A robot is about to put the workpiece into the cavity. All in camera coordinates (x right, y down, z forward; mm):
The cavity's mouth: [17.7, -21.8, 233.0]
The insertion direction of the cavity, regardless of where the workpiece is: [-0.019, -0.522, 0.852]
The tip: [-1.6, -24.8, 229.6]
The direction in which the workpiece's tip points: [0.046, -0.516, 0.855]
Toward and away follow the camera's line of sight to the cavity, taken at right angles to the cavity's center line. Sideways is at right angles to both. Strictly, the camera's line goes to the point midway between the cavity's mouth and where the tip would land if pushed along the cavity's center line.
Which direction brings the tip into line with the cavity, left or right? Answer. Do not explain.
Right
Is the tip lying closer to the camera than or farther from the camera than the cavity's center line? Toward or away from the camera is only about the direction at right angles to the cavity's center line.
Closer
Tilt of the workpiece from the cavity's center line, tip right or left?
Right
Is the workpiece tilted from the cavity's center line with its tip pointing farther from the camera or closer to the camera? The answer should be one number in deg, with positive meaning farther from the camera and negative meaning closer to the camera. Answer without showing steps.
+1
